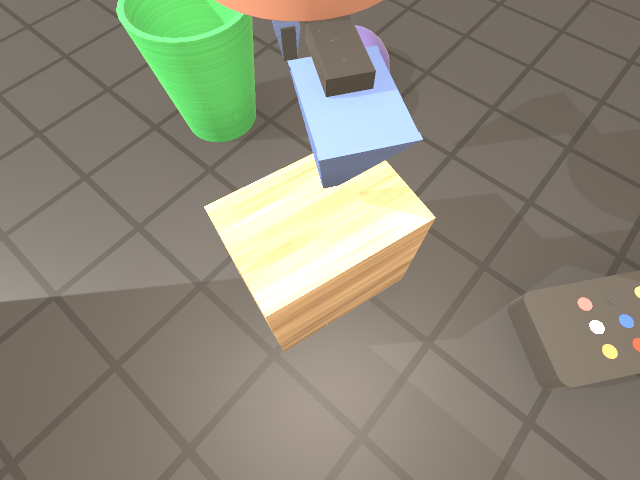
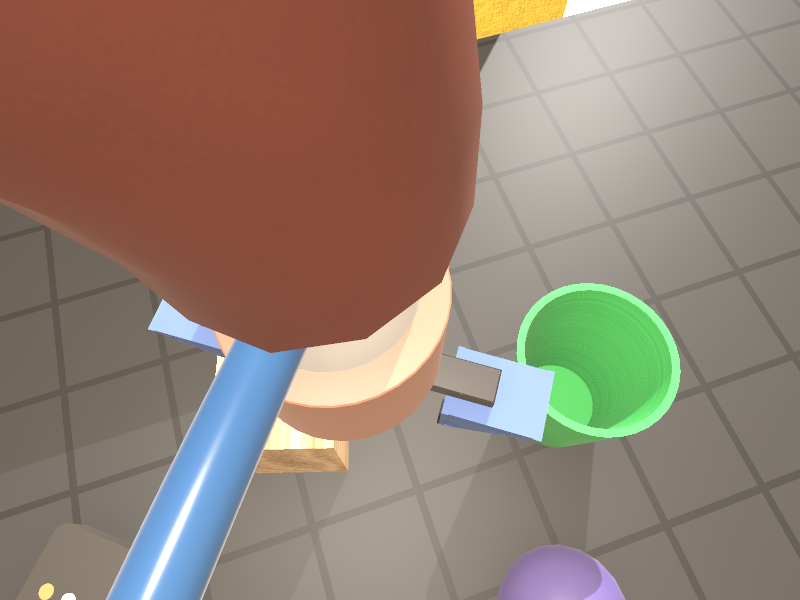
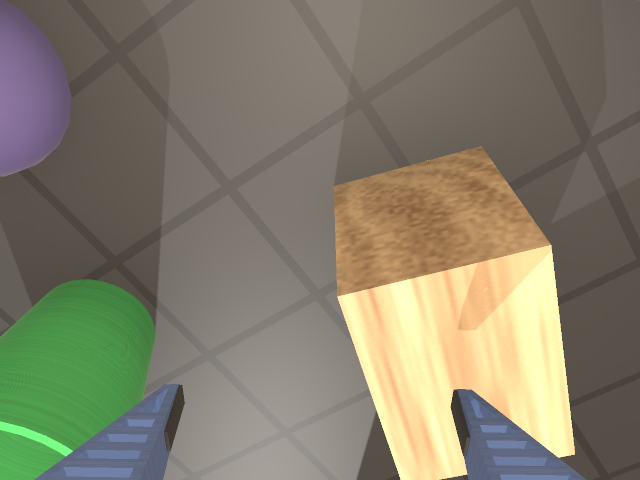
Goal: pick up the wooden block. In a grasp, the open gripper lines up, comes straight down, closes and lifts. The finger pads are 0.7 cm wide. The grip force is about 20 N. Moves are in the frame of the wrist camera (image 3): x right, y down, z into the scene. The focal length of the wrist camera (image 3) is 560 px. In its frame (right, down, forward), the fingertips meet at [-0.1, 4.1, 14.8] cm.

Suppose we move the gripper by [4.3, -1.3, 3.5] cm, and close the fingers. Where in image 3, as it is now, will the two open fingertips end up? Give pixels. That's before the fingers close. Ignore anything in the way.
[341, 325] and [558, 329]

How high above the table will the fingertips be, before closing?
4.6 cm

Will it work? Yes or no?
Yes
